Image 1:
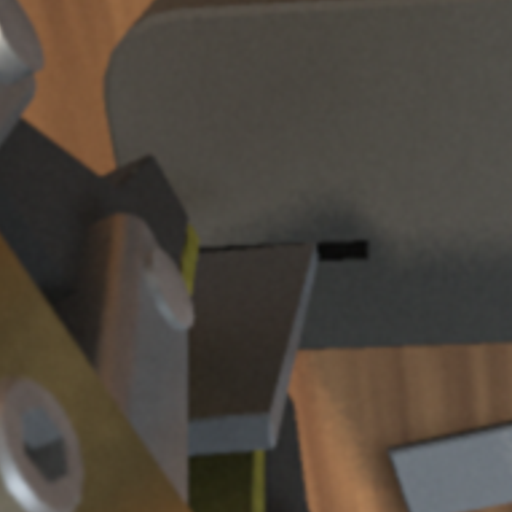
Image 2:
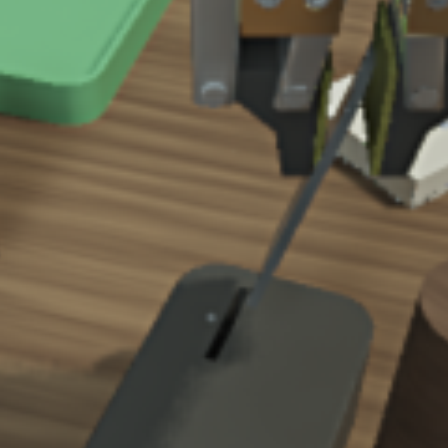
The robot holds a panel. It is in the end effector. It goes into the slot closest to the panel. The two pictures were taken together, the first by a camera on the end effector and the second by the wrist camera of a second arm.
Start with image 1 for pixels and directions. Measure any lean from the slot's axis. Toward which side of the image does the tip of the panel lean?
Right

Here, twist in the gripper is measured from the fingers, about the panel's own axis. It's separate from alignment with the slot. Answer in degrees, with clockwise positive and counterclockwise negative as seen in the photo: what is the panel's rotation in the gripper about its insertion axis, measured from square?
+18°

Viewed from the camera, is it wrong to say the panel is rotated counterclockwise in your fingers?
Yes

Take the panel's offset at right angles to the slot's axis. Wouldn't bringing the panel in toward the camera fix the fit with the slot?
No

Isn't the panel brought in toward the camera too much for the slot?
Yes

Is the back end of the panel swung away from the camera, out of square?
No

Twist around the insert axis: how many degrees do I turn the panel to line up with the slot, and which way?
3°, clockwise

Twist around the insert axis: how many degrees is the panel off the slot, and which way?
3°, counterclockwise

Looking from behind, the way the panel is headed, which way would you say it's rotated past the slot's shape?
Counterclockwise.

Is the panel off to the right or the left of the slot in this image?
The left

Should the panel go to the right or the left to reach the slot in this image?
The right
